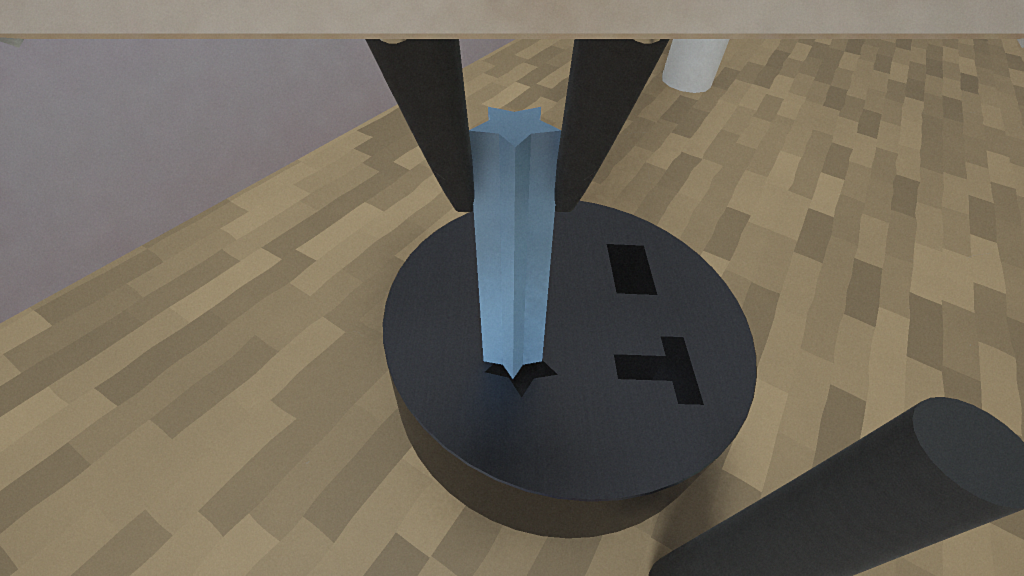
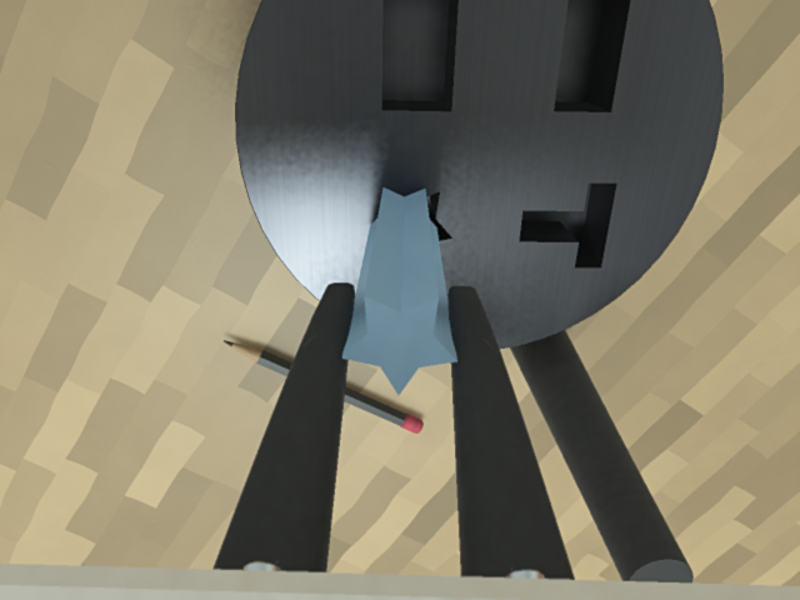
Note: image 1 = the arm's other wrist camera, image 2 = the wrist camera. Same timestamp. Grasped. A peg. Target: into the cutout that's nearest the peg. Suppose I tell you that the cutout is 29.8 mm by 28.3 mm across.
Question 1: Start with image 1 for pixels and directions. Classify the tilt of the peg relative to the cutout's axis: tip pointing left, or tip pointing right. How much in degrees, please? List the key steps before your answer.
Tip at (512, 353)
50 mm back along its center line: (513, 263)
If it were straight, that would be at (522, 269)
The difference has a component of 10.0 px left
At about 3.0 px/mm, that's 10.0 / 3.0 = 3.3 mm
Its rear end leans asin(3.3 / 50) = 4° that way, so its tip points right
Final answer: Right, 4°

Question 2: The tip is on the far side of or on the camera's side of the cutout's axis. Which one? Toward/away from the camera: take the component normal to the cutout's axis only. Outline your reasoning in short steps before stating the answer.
Image 1: tip at (512, 353), cutout at (521, 363)
Image 2: tip at (403, 216), cutout at (412, 225)
Let g be the gap along the axis, d the offset away from image 1's camera, and s the offset to the right in image 1
s ≈ -3.9 mm
In image 1 it looks 3.4 mm out along the axis: 0.54 g + 0.84 d + 0.02 s = 3.4
In image 2 it looks -3.9 mm out along the axis: 0.33 g - 0.89 d + 0.32 s = -3.9
Solving: g = 1.1 mm, d = 3.4 mm
Final answer: Far side

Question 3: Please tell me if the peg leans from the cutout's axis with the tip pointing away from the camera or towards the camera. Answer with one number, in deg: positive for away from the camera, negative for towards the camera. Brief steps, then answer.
Tip at (512, 353)
50 mm back along its center line: (513, 263)
If it were straight, that would be at (522, 269)
The difference has a component of 5.0 px away from the camera
At about 2.14 px/mm, that's 5.0 / 2.14 = 2.3 mm
Its rear end leans asin(2.3 / 50) = 3° that way, so its tip points towards the camera
Final answer: -3
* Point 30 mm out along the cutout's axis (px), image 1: (527, 318)
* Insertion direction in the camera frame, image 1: [-0.06, 0.66, 0.75]
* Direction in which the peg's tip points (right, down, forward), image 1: [0.00, 0.70, 0.71]
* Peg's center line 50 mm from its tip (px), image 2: (402, 263)
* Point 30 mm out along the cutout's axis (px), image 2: (419, 256)
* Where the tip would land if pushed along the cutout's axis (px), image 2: (403, 215)
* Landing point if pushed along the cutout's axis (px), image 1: (512, 355)

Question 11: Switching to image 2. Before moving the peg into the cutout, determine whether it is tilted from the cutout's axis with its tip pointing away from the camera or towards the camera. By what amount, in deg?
Away, 4°

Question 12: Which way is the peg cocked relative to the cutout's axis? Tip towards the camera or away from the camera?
Away
